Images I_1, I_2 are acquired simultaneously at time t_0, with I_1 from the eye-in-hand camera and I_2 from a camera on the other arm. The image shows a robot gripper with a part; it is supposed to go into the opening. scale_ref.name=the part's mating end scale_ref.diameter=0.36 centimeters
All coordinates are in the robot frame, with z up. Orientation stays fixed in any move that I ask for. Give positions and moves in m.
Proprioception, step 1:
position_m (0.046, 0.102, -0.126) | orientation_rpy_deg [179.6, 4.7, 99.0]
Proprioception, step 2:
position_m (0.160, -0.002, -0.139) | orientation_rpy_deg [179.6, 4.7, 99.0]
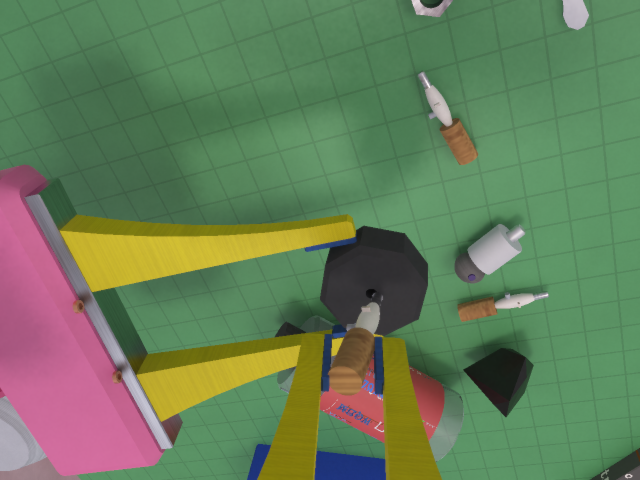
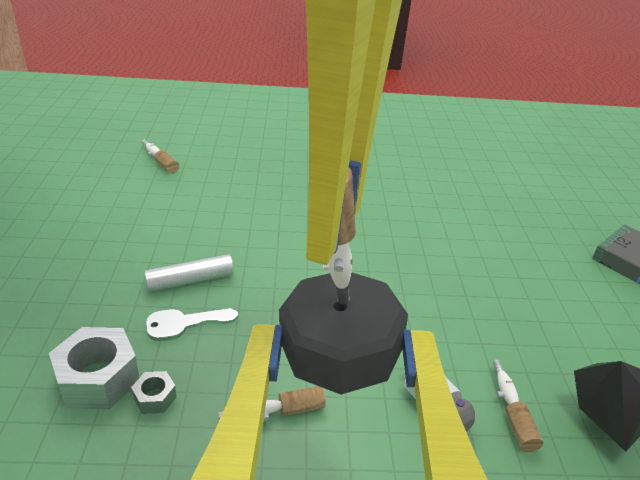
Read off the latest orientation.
[179.6, 4.7, 99.0]
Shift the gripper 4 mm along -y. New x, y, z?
(0.160, -0.006, -0.139)
